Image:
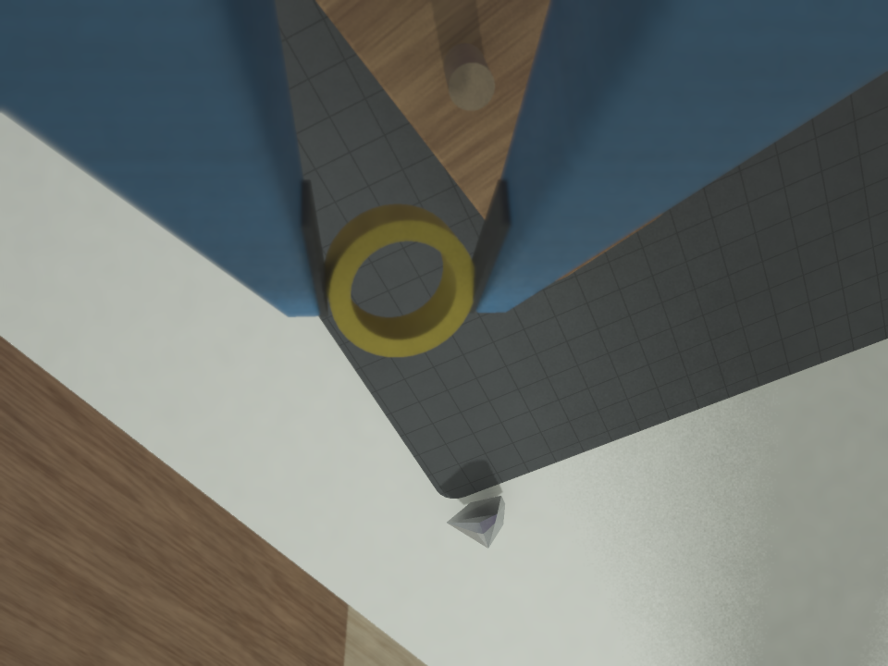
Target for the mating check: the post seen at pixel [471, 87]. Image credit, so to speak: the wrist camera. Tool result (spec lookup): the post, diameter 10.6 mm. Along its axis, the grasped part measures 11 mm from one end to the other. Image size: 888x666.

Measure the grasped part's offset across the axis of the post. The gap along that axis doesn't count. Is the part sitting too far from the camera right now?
Yes

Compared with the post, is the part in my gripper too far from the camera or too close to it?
It's too far from the camera.

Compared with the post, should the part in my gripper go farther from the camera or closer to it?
It should go closer to the camera.

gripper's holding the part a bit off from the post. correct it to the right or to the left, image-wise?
to the right

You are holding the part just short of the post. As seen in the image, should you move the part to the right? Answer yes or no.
Yes

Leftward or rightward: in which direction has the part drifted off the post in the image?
Leftward

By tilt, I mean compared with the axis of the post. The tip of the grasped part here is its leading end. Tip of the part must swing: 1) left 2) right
2

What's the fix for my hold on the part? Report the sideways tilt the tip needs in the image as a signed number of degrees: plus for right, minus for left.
12°

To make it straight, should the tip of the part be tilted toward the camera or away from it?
The tip should be tilted 3° toward the camera.

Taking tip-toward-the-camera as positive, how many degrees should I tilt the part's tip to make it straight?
3 degrees
